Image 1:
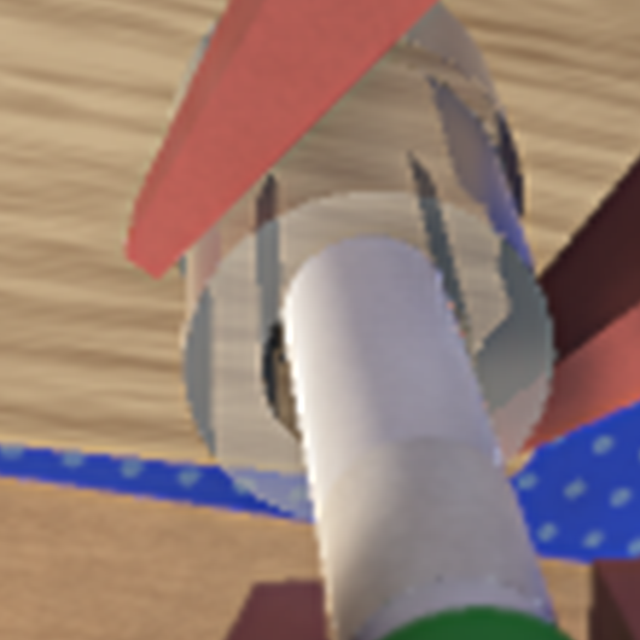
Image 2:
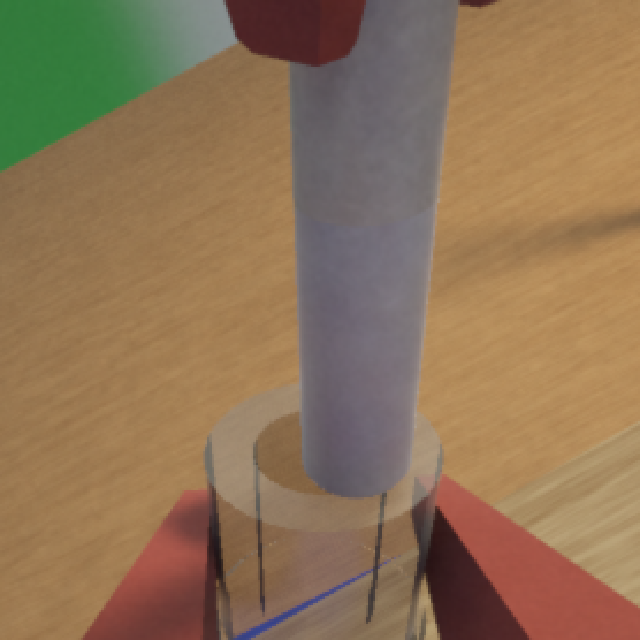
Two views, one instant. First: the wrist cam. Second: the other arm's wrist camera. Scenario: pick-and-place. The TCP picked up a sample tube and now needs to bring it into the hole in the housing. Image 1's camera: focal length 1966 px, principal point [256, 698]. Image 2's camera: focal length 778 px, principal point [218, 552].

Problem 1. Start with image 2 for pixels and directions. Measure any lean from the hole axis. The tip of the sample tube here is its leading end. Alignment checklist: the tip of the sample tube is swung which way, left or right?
right
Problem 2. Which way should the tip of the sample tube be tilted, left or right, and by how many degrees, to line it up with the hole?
Left, 2 degrees
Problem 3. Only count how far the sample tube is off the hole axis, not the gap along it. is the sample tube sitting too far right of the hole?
yes
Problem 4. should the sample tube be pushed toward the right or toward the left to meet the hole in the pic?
toward the left
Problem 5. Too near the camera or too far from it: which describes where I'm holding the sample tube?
Too near the camera.
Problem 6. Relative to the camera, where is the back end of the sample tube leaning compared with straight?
Toward the camera
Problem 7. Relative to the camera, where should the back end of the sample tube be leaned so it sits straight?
Away from the camera
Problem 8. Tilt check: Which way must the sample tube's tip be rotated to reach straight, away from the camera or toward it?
The tip must be rotated 2° toward the camera.
